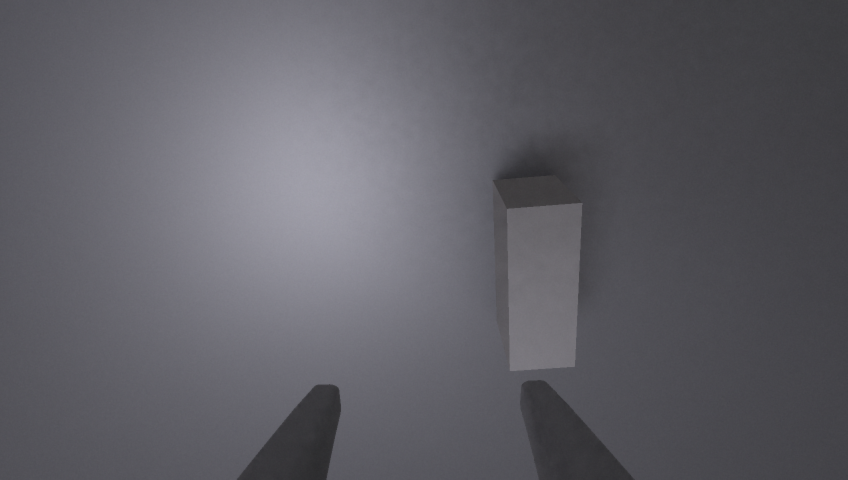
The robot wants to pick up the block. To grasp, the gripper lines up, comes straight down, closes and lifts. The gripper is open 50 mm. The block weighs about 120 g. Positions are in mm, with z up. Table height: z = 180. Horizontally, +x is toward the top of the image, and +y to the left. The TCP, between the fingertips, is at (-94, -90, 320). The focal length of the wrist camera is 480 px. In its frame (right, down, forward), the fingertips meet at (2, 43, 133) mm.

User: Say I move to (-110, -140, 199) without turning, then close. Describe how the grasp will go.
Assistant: It's held firmly, and lifts cleanly.

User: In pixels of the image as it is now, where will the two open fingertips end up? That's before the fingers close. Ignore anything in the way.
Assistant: (475, 265) and (571, 263)

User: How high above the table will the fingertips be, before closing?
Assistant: 19 mm

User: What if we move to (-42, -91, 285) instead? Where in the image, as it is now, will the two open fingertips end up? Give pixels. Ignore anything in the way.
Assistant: (350, 182) and (515, 178)

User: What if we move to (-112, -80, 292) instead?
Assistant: (328, 385) and (473, 382)

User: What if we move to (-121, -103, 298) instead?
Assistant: (394, 417) and (542, 414)
